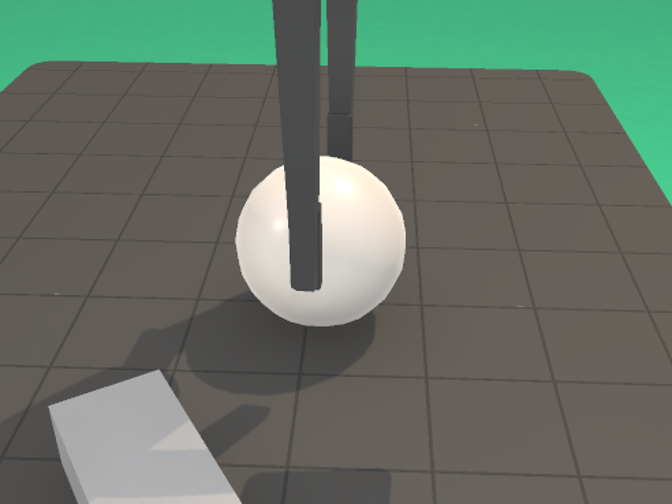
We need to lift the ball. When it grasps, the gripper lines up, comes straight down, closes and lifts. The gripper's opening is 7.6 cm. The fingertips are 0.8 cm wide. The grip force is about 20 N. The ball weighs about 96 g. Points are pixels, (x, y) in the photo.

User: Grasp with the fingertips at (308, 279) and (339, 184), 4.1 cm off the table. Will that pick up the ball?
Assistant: Yes.
